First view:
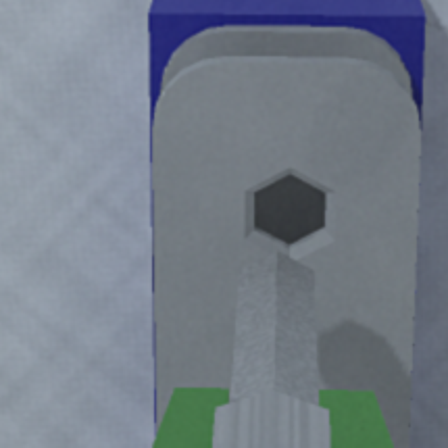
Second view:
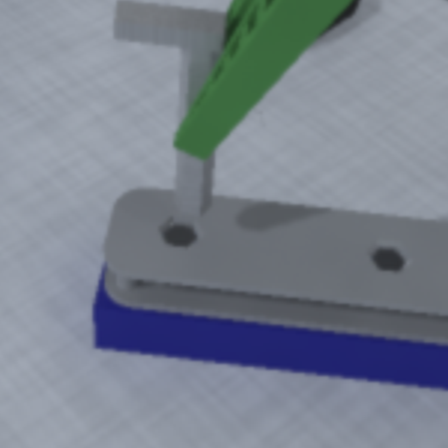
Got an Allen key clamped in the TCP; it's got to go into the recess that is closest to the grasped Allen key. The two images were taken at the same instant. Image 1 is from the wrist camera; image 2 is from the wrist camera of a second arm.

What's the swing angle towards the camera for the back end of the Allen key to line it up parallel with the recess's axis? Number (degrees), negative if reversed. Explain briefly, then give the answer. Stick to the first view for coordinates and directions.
If it were straight, the Allen key would be seen about 28° from end-on
It's seen about 29° from end-on
Its back end leans 29 - 28 = 1° farther from the camera, so its tip points closer to the camera
Answer: 1

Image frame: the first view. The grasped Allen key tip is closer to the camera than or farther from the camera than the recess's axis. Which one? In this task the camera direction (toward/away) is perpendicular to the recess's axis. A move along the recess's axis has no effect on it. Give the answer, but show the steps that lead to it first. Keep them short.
The first view: tip at (276, 286), recess at (290, 215)
The second view: tip at (192, 205), recess at (180, 231)
Let g be the gap along the axis, d the offset away from the first view's camera, and s the offset to the right in the first view
s ≈ -1.3 mm
In the first view it looks 6.5 mm out along the axis: 0.43 g + 0.9 d + 0.01 s = 6.5
In the second view it looks 5.7 mm out along the axis: 0.69 g - 0.07 d + 0.72 s = 5.7
Solving: g = 9.9 mm, d = 2.5 mm
Answer: farther

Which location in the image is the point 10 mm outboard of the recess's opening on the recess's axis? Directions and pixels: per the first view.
(290, 262)

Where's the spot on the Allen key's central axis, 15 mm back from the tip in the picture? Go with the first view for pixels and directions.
(274, 375)

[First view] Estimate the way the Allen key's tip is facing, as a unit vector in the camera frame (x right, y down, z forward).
[0.03, -0.28, 0.96]

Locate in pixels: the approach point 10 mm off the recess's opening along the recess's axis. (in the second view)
(181, 199)

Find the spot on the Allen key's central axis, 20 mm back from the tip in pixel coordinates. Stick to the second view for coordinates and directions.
(196, 135)

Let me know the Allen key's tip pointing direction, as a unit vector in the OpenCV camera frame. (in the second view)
[-0.07, 0.69, 0.72]

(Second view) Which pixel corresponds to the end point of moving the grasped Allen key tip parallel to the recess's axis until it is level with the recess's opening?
(191, 237)

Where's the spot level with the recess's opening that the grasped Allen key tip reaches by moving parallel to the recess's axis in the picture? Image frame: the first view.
(277, 238)
